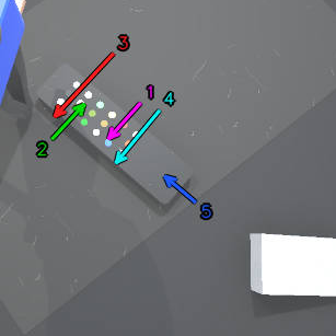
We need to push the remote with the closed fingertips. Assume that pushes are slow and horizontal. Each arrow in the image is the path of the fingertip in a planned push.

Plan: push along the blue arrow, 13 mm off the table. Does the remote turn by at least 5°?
No
